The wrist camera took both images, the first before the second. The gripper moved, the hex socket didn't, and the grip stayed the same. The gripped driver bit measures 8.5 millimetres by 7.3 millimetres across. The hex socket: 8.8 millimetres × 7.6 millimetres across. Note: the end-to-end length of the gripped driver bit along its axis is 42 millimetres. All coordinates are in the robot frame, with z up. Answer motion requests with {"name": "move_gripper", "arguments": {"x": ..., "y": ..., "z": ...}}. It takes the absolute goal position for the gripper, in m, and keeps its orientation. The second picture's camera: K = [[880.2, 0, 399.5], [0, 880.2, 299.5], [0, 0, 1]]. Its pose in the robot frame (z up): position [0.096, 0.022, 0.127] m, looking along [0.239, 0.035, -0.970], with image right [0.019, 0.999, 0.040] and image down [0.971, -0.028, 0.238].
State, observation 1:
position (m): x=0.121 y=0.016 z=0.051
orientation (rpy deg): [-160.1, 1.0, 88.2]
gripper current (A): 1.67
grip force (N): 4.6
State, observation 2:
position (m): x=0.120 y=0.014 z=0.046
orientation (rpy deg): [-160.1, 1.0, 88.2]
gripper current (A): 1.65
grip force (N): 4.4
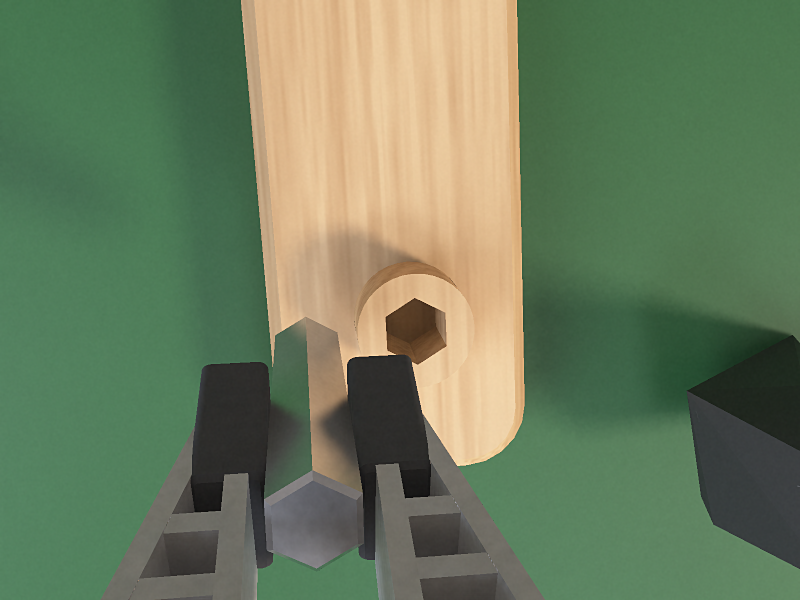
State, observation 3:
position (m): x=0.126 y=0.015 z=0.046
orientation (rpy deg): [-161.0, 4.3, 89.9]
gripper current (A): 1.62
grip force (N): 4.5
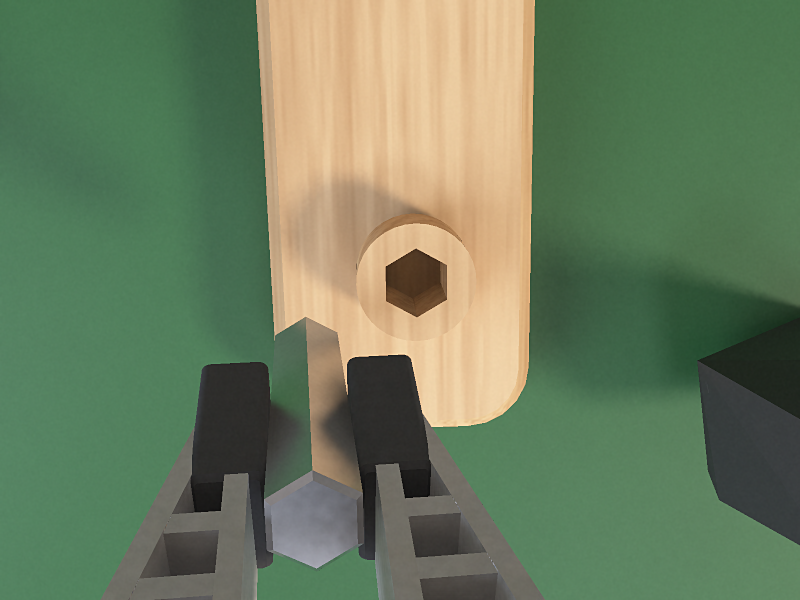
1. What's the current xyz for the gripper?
x=0.126 y=0.015 z=0.046
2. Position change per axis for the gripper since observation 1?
x=0.005 y=-0.001 z=-0.005
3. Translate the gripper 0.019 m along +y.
{"name": "move_gripper", "arguments": {"x": 0.126, "y": 0.034, "z": 0.046}}
